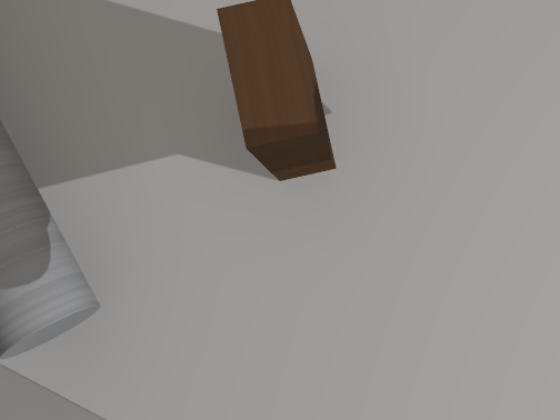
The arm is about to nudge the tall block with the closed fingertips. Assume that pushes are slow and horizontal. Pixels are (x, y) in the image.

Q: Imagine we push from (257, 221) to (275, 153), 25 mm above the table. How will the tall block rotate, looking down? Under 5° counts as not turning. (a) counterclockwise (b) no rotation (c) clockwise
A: b
